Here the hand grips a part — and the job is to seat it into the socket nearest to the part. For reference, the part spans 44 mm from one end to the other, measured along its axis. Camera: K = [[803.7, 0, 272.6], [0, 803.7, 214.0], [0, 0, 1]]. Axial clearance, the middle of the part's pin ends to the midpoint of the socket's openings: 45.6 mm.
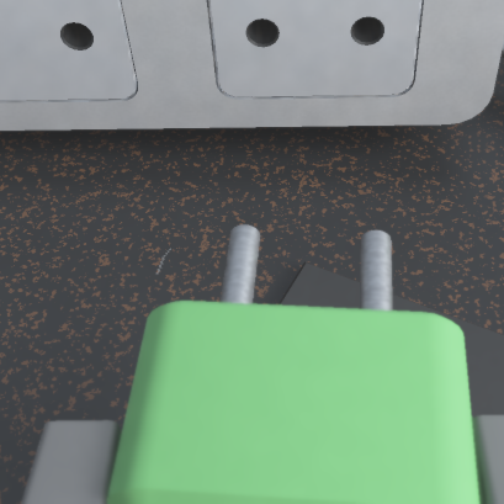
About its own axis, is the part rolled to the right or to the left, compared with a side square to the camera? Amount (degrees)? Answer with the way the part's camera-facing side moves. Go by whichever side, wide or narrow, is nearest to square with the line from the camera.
Left, 2 degrees
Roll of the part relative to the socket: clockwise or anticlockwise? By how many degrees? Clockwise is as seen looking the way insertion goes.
Clockwise, 1 degree
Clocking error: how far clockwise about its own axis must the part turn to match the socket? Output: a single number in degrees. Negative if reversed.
-1
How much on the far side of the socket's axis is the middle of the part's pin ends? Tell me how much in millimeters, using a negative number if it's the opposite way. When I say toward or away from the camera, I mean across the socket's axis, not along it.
3.9
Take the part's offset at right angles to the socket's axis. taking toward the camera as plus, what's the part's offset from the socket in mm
-3.9 mm
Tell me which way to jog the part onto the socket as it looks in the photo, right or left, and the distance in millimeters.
Right, 1.2 millimeters
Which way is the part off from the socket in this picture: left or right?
left
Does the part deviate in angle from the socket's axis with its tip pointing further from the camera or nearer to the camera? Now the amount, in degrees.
Nearer, 1 degree
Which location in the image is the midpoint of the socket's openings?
(314, 32)
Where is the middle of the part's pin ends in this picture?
(310, 234)
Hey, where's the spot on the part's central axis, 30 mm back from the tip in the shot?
(298, 422)
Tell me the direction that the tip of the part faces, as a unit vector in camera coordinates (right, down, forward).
[0.08, -0.74, 0.67]
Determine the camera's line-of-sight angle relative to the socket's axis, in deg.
34 degrees
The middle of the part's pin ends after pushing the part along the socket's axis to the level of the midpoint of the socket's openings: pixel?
(308, 50)
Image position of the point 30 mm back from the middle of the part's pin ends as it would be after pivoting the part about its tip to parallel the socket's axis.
(311, 420)
